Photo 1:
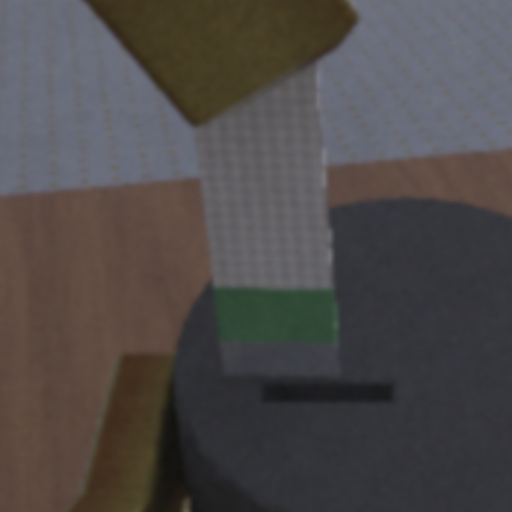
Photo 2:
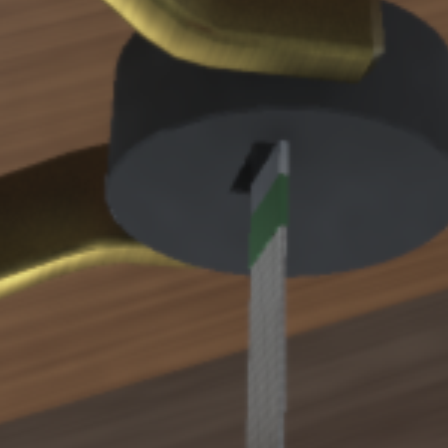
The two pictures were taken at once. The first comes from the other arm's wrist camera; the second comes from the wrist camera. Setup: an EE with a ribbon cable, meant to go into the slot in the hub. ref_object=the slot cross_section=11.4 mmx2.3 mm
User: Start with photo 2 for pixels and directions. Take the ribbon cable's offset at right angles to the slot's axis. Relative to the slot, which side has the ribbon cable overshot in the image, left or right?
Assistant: Right
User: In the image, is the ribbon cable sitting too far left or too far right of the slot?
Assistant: Right
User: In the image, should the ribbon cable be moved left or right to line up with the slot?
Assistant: Left
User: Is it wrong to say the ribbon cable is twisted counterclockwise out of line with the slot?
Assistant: Yes
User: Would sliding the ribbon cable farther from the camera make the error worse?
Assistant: No
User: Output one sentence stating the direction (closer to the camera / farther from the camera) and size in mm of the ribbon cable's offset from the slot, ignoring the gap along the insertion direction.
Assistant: The ribbon cable is 4 mm closer to the camera.
